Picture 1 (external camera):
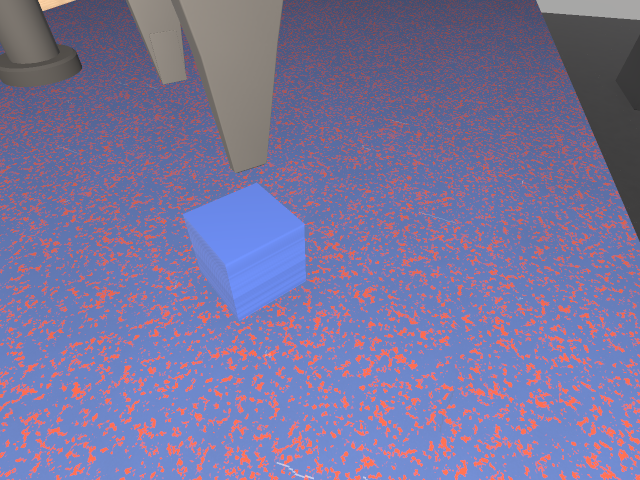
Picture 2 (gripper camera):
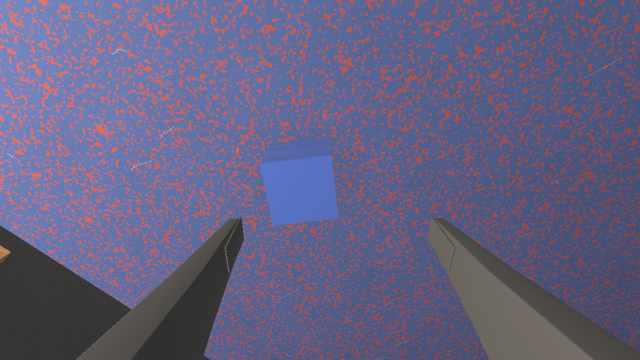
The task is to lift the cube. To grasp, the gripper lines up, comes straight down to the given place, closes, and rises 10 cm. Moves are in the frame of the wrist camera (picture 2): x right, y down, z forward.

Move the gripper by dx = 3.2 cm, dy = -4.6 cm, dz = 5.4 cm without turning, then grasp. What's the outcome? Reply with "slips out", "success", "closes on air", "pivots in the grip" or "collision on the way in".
collision on the way in

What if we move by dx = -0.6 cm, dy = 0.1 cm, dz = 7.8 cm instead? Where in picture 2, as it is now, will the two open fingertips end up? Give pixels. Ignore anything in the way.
(262, 212) and (384, 212)

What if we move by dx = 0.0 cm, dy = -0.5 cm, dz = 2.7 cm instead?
(254, 212) and (412, 211)

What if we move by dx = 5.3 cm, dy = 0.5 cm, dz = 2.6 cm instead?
(339, 228) and (497, 228)

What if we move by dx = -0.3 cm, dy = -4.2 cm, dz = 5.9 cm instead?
(260, 157) and (393, 157)
